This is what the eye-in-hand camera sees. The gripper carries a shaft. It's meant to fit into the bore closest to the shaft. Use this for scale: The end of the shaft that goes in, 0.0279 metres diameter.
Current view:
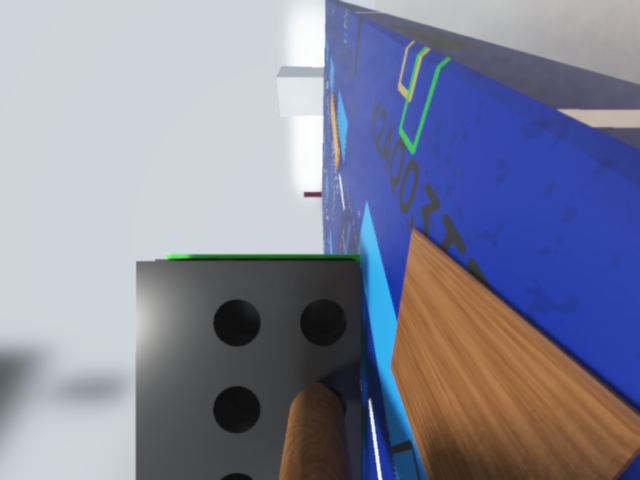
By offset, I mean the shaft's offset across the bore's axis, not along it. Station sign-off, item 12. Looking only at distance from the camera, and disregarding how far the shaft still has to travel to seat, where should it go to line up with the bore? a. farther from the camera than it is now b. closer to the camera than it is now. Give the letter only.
a
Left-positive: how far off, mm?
3.8 mm
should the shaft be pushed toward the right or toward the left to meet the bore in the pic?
toward the right
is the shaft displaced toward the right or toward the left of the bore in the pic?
toward the left
